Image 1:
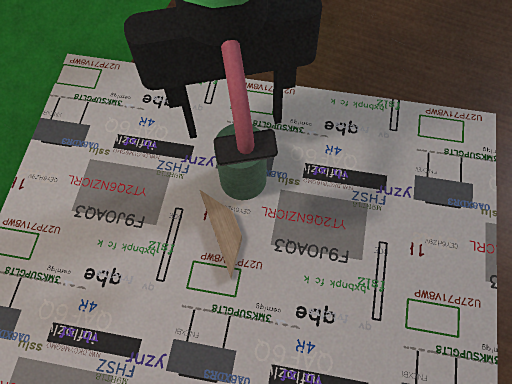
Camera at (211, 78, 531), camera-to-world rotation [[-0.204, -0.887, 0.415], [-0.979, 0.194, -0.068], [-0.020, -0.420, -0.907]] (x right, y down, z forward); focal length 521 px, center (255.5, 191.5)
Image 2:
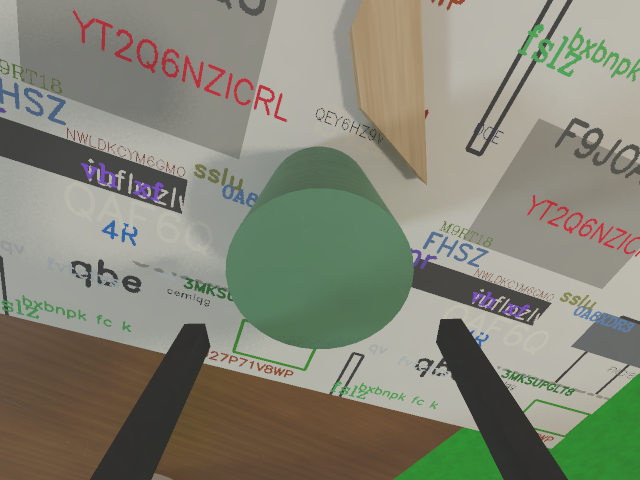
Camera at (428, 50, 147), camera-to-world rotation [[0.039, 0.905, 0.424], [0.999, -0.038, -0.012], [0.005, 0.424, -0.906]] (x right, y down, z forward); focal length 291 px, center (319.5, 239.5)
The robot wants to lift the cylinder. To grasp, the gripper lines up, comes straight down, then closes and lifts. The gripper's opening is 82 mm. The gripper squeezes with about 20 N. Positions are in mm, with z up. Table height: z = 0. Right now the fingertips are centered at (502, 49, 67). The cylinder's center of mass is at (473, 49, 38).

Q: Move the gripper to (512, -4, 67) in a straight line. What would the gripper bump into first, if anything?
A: Nothing
